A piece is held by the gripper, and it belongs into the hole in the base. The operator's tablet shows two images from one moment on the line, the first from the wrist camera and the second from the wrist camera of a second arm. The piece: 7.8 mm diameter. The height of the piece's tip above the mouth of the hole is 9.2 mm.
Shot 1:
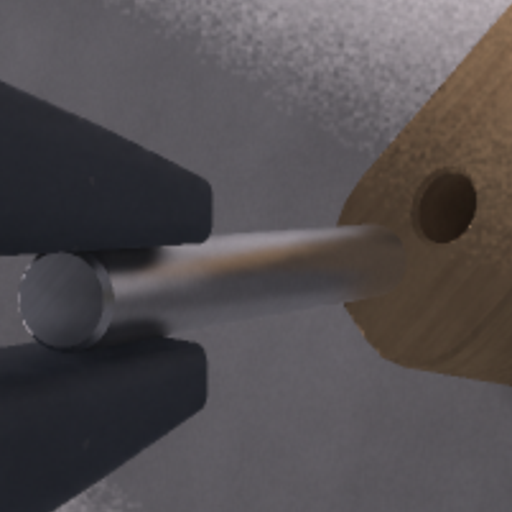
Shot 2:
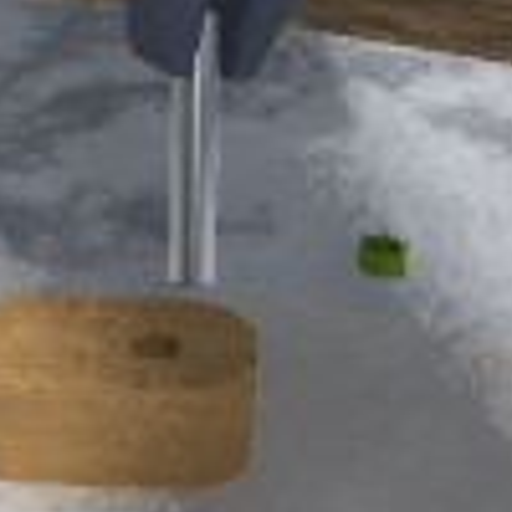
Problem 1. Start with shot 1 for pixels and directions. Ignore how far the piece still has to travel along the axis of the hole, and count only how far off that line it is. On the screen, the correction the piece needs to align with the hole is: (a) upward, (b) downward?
(a) upward

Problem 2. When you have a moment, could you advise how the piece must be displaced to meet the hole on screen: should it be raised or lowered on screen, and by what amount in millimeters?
Raised, 7.9 mm

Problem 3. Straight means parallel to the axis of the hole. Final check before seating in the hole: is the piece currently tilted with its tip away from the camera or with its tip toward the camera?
It is tilted with its tip 19° away from the camera.

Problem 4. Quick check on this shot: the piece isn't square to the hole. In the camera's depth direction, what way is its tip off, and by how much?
Away from the camera, 19°
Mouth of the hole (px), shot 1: (443, 206)
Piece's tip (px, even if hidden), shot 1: (374, 260)
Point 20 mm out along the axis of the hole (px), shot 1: (313, 161)
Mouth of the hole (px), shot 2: (154, 343)
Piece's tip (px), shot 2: (191, 283)
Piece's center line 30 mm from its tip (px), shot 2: (195, 107)
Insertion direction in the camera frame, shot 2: [0.02, 0.76, 0.65]
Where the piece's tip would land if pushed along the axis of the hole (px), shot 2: (189, 328)
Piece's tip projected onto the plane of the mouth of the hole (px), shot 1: (431, 275)

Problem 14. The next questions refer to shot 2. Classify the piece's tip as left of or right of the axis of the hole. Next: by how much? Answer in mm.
Right, 6.0 mm
